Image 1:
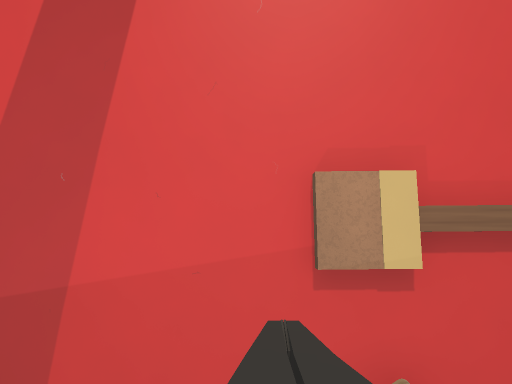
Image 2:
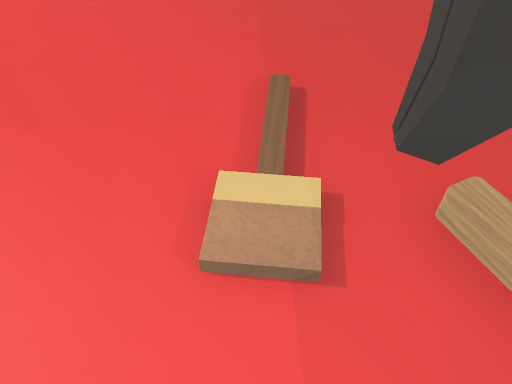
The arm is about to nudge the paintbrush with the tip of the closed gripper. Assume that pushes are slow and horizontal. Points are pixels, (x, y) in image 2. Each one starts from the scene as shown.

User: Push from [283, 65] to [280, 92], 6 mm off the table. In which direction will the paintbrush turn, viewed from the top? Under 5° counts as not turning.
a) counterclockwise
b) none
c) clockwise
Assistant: b

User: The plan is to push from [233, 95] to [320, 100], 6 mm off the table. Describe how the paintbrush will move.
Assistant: It slides, and turns clockwise by about 25° (seen from above).

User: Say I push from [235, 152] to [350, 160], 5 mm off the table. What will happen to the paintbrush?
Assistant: It slides, and turns clockwise by about 45° (seen from above).

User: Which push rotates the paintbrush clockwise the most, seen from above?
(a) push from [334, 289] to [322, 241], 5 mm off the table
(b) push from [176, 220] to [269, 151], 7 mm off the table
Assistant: (b)

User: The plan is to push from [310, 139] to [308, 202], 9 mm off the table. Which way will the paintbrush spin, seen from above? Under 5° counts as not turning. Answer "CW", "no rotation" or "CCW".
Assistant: CW

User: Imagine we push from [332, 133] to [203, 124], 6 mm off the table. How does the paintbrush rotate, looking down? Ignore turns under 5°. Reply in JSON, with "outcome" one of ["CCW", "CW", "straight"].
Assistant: {"outcome": "CCW"}

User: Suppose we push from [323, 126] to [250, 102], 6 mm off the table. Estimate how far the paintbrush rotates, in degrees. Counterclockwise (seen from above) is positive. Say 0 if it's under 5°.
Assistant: 17

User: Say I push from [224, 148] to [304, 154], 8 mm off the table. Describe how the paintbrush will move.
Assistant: It slides, and turns clockwise by about 25° (seen from above).
